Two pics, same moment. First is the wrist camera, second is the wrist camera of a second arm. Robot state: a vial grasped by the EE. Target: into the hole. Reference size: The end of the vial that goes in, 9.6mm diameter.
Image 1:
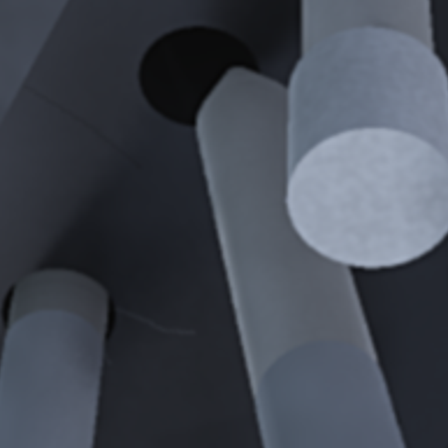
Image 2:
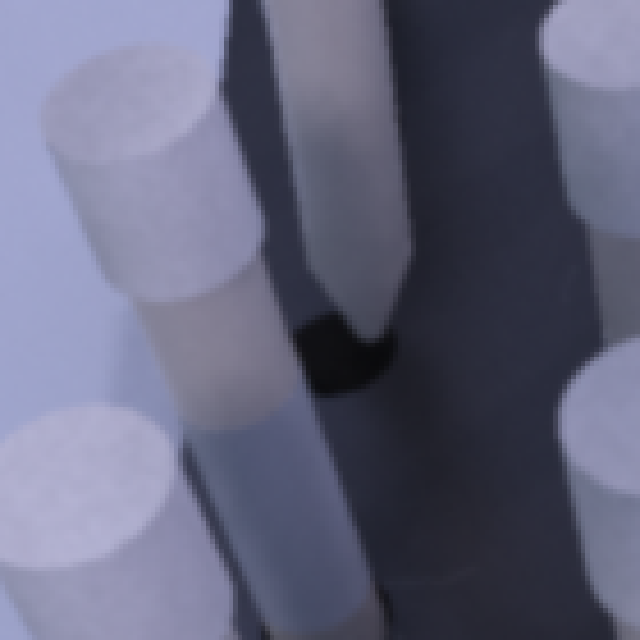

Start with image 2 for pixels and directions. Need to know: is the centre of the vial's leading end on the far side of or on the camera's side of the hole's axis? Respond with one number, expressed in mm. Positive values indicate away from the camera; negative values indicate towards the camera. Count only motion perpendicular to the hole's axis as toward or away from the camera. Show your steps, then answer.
Image 2: tip at (370, 332), hole at (338, 352)
Image 1: tip at (237, 78), hole at (199, 77)
Let g be the gap along the axis, d the offset away from image 2's camera, and s the offset to the right in image 2
s ≈ 3.5 mm
In image 2 it looks 0.9 mm out along the axis: 0.73 g + 0.68 d - 0.01 s = 0.9
In image 1 it looks -0.1 mm out along the axis: 0.57 g - 0.81 d + 0.13 s = -0.1
Solving: g = 0.4 mm, d = 1.0 mm
Final answer: 1.0

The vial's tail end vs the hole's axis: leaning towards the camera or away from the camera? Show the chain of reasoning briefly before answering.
If it were straight, the vial would be seen about 47° from end-on
It's seen about 56° from end-on
Its tail end leans 56 - 47 = 9° away from the camera, so its tip points towards the camera
Final answer: Away

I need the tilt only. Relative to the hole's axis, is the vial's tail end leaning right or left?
Right

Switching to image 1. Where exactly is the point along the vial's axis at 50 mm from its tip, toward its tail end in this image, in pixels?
(322, 402)

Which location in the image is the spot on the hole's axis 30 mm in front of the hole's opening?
(183, 287)

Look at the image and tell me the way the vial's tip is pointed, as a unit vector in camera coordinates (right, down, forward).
[-0.15, -0.37, 0.92]

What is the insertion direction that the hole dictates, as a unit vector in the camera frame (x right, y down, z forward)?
[0.01, -0.47, 0.88]

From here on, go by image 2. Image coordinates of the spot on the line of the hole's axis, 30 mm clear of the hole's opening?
(257, 97)

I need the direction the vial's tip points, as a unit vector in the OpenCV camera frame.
[0.07, 0.72, 0.69]

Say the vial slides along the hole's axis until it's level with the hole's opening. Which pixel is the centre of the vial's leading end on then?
(371, 335)

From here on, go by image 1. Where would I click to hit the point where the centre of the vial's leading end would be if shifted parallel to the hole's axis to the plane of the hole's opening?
(237, 76)

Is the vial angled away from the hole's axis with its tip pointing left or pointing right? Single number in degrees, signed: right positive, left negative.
-8

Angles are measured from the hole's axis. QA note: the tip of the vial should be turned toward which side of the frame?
Right
